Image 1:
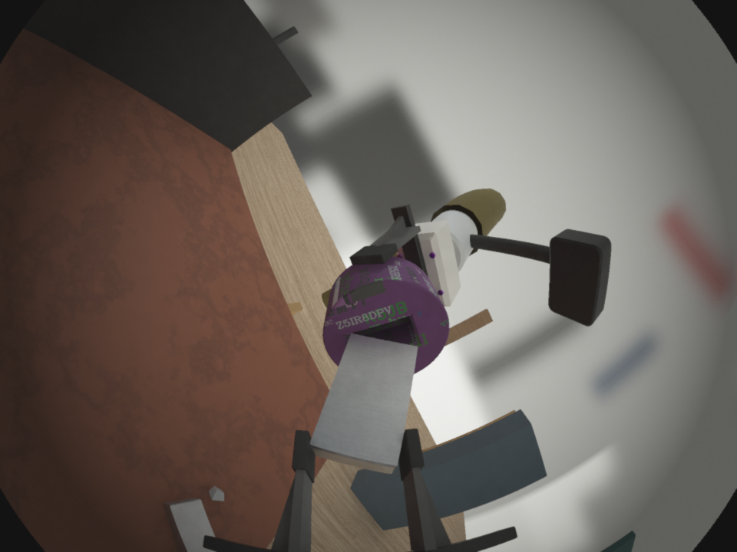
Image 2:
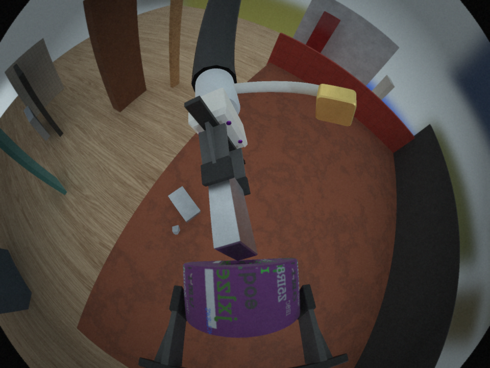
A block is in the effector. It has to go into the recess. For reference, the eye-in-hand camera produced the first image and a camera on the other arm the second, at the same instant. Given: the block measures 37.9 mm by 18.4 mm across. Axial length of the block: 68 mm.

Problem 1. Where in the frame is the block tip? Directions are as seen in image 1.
(383, 348)
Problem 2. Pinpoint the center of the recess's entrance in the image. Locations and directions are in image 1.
(382, 340)
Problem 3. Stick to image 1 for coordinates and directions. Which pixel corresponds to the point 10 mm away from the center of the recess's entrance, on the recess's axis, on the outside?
(383, 351)
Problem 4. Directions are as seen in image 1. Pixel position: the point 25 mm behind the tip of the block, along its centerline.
(373, 385)
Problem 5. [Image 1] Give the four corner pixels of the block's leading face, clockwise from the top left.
(353, 333), (416, 345), (411, 362), (353, 350)
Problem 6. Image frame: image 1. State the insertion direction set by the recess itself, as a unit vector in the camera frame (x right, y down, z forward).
[-0.04, -0.42, 0.91]
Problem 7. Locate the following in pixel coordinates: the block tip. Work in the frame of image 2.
(238, 253)
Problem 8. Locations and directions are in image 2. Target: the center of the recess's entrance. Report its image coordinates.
(239, 262)
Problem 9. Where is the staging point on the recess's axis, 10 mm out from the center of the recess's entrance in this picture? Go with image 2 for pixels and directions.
(239, 248)
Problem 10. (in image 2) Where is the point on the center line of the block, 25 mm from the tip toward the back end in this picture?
(233, 223)
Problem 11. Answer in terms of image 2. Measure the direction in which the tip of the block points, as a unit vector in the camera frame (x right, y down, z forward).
[0.18, 0.75, -0.64]
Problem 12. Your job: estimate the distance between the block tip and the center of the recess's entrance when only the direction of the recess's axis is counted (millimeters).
7
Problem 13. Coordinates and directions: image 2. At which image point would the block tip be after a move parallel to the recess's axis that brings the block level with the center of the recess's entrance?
(238, 262)
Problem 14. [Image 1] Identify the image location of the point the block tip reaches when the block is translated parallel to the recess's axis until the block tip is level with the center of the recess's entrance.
(382, 341)
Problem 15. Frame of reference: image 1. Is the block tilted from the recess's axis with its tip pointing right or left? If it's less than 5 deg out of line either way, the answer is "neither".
Right
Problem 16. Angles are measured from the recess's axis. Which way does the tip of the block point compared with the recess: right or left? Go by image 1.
Right
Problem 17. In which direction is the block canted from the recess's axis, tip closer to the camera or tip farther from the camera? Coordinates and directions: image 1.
Closer
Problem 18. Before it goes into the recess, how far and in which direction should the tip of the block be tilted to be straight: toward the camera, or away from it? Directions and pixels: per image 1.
11° away from the camera
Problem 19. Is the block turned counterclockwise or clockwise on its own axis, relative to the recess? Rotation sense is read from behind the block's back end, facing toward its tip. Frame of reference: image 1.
Clockwise
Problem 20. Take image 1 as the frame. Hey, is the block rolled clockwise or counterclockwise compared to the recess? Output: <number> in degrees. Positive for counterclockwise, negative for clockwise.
-22
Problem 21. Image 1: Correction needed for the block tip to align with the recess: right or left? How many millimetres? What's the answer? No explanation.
0 mm
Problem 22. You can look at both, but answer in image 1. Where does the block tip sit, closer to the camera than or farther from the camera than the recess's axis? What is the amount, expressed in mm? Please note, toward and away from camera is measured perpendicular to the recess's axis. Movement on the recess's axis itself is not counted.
1 mm farther
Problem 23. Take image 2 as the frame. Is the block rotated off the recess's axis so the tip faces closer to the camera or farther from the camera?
Closer
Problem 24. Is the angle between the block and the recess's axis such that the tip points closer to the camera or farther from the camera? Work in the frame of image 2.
Closer
